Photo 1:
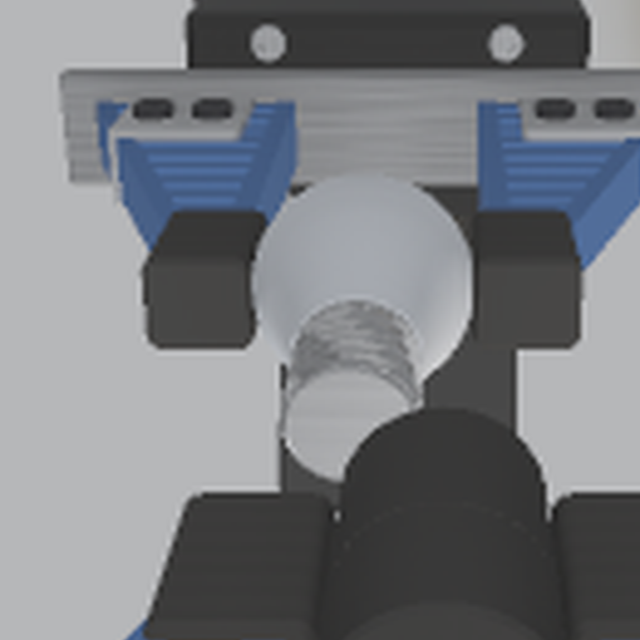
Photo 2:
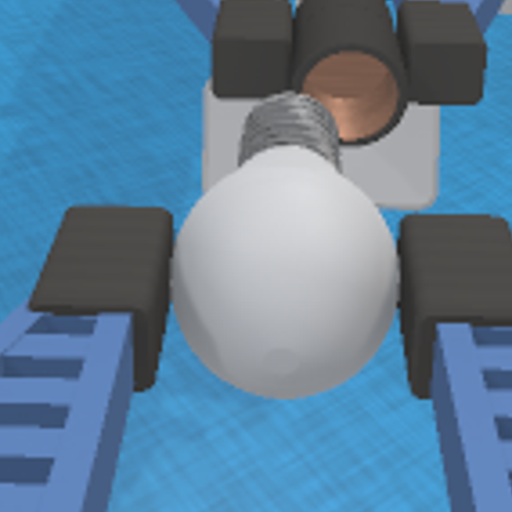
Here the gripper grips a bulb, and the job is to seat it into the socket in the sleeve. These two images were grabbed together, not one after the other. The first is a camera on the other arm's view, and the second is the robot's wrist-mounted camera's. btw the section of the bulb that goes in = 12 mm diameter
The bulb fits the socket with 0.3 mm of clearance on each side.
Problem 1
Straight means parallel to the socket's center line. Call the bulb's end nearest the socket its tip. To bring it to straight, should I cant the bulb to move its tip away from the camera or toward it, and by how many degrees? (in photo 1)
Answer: Tip toward the camera, 4°
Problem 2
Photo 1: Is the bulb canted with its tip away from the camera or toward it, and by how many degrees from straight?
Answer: Tip away from the camera, 4°
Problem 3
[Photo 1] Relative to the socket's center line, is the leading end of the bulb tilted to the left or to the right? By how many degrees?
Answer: Right, 1°
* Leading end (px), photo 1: (350, 428)
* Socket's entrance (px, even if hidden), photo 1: (443, 495)
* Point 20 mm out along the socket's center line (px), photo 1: (443, 374)
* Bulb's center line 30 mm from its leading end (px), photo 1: (365, 266)
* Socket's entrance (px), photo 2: (349, 96)
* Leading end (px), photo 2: (290, 133)
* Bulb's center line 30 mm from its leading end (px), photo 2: (283, 306)
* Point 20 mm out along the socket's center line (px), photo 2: (358, 176)
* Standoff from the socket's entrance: 10.2 mm
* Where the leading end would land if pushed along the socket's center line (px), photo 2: (290, 95)
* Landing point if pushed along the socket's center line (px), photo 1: (341, 494)
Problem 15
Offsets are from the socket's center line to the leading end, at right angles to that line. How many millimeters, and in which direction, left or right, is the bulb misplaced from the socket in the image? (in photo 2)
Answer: 7.7 mm, left
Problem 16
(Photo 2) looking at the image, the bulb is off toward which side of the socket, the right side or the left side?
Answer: the left side
